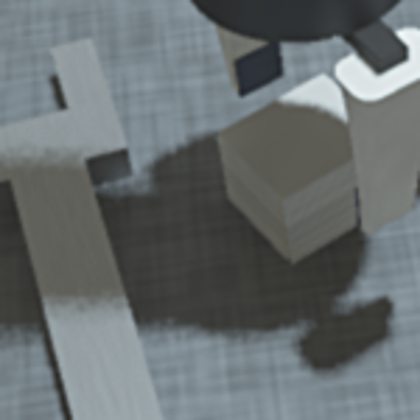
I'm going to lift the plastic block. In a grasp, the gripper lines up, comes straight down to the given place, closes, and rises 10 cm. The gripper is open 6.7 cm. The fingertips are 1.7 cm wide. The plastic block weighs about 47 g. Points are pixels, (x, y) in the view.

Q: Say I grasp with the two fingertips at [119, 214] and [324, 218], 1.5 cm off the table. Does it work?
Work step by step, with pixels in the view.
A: Way in: a finger hits the plastic block at [325, 164].
Answer: No
